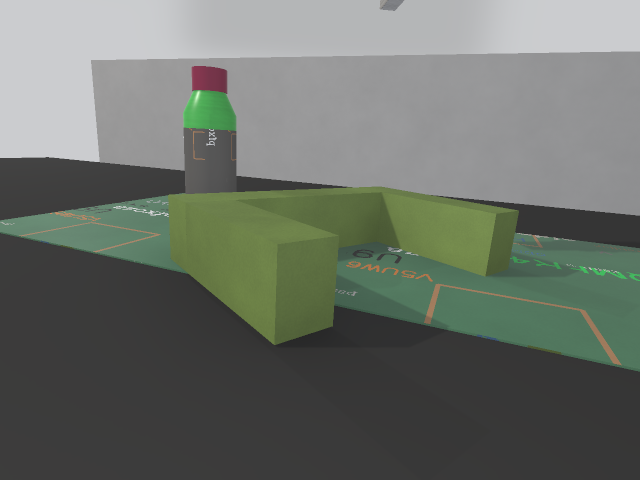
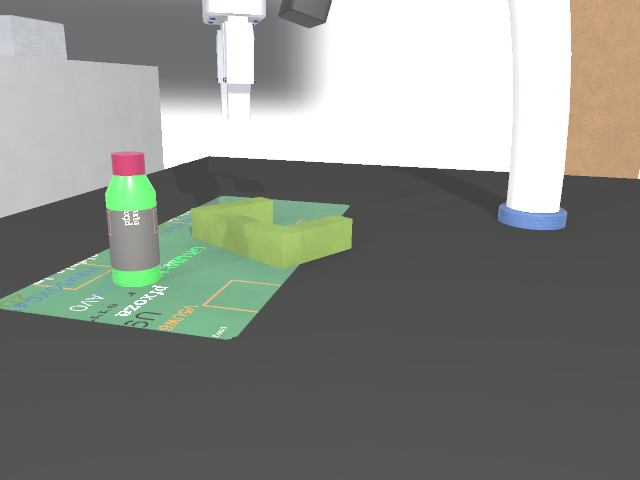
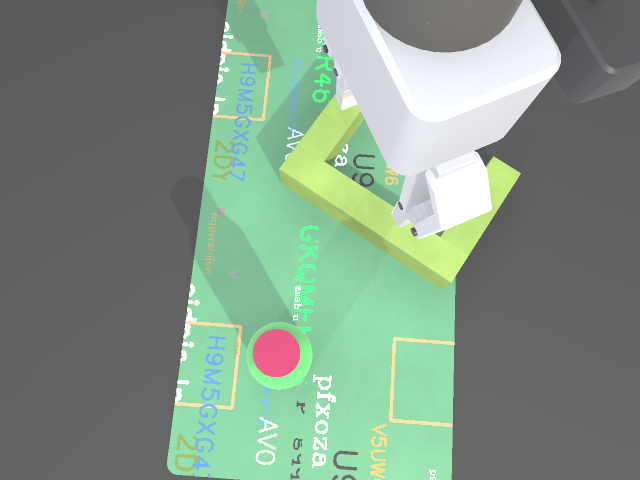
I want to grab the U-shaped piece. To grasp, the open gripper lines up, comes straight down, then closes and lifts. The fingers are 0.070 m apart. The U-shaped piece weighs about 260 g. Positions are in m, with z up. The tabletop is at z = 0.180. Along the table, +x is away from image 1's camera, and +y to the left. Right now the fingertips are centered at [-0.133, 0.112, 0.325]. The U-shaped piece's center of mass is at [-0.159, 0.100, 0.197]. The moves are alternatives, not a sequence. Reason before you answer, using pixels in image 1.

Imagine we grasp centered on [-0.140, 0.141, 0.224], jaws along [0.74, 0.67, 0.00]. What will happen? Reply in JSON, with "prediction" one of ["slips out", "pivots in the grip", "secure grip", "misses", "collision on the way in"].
Open fingertips: [237, 169] and [303, 182]
Their height above the table: 0.044 m
Way in: clear.
Between the pads: nothing. They close 0.009 m short of it.
Answer: {"prediction": "misses"}

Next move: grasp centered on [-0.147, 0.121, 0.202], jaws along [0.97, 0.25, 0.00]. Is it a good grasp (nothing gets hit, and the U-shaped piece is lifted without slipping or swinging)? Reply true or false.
Open fingertips: [287, 205] and [309, 228]
Their height above the table: 0.022 m
Way in: clear.
The fingers overlap it by 0.013 m from their tips.
Width at the pads: 0.036 m
Once gripped, the pads press on it head-on.
Weight: about 260 g
Center of mass: [332, 229], 0.028 m horizontally from the middle of where it's gripped
The pads can hold that.
Answer: true

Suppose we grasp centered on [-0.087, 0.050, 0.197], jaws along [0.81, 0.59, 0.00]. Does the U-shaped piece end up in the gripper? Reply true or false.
Open fingertips: [363, 205] and [430, 221]
Their height above the table: 0.017 m
Way in: a finger hits the U-shaped piece at [432, 195].
Answer: false

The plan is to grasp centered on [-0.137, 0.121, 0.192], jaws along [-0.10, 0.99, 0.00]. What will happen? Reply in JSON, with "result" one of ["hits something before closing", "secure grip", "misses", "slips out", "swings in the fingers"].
Open fingertips: [241, 226] and [350, 229]
Their height above the table: 0.012 m
Way in: a finger hits the U-shaped piece at [351, 192].
Answer: {"result": "hits something before closing"}
